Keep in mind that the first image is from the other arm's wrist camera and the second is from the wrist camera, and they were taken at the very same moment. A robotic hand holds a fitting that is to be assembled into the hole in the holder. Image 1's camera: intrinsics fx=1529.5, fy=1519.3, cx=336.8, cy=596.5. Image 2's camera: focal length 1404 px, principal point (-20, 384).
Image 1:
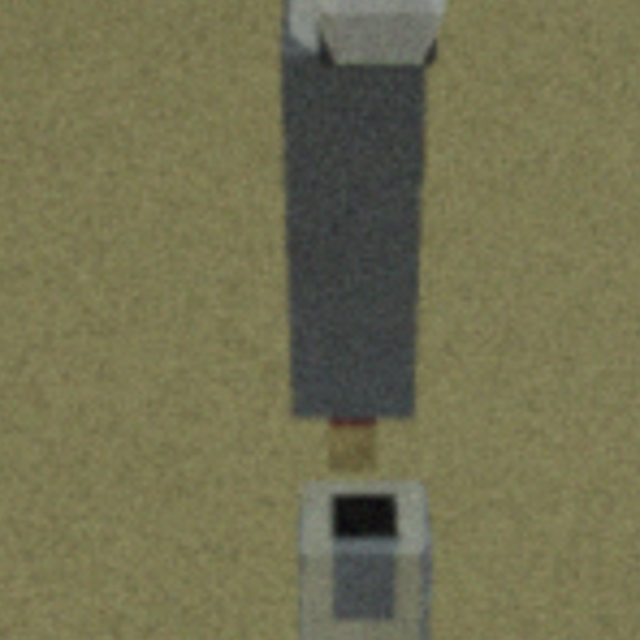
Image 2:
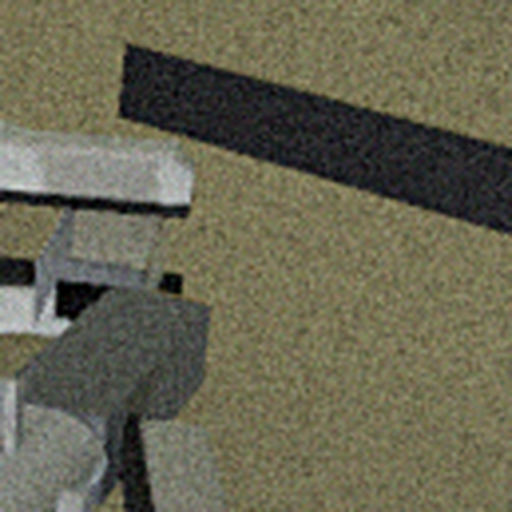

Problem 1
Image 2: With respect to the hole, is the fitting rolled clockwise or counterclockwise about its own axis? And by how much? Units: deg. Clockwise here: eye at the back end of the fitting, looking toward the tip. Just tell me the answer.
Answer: 0°
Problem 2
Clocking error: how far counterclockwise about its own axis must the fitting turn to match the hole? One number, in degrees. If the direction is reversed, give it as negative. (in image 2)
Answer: 0
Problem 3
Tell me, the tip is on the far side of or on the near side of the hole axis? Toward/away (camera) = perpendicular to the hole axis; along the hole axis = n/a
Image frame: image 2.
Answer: Near side
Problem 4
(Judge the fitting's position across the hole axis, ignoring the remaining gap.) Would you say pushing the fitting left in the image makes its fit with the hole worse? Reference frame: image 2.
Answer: No
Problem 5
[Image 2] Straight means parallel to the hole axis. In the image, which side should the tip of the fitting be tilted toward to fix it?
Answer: Left
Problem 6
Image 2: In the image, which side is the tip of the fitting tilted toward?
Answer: Right
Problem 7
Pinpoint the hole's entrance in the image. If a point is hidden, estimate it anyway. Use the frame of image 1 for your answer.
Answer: (364, 516)
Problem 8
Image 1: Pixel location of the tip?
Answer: (352, 446)
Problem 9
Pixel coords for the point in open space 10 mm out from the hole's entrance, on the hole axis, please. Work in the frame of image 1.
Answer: (365, 376)
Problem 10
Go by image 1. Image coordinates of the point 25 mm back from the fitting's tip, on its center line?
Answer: (352, 124)
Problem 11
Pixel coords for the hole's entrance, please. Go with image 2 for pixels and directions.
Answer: (88, 302)
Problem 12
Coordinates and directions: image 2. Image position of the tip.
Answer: (181, 310)
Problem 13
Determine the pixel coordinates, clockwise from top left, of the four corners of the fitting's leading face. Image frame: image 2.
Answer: (155, 289), (211, 301), (207, 332), (153, 319)
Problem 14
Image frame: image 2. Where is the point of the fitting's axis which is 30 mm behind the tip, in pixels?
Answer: (55, 440)
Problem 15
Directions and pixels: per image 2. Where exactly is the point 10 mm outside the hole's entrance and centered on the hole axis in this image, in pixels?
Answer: (70, 344)
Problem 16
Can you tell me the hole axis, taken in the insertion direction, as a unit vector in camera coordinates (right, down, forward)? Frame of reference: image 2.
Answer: [0.23, -0.45, 0.86]
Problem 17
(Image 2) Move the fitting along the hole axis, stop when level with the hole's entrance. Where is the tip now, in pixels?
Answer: (182, 307)
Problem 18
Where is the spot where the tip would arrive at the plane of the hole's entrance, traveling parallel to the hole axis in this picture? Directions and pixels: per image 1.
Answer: (352, 457)
